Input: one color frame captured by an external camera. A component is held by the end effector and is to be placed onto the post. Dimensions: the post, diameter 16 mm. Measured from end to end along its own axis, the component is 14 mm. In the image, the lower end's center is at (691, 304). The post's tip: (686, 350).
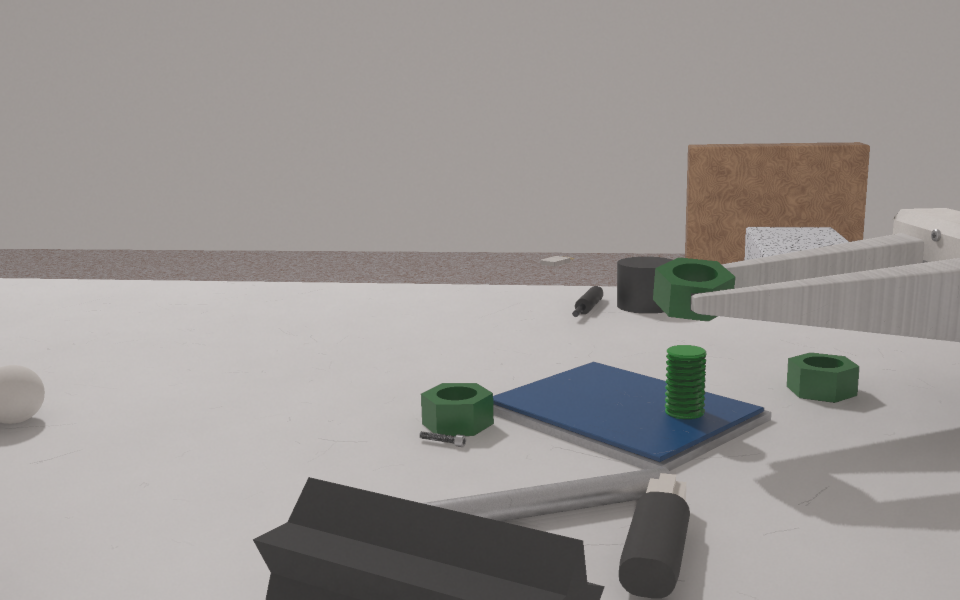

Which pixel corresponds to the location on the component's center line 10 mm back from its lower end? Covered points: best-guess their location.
(694, 281)

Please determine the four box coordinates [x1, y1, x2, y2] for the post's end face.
[667, 344, 705, 355]

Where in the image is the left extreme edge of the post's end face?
(667, 349)

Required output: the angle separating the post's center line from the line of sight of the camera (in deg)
73

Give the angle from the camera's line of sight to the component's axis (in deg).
64

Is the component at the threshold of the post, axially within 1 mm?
No

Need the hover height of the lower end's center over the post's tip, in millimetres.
19.9

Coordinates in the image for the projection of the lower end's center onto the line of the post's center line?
(687, 301)

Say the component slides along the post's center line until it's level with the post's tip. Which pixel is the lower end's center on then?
(690, 354)

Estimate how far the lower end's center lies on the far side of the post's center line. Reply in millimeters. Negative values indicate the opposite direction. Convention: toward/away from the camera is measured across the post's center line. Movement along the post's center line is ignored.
-5.9

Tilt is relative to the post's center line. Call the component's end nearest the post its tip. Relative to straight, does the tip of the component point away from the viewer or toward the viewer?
away

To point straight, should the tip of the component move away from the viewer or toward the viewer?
toward

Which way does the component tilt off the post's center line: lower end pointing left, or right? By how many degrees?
3 deg left
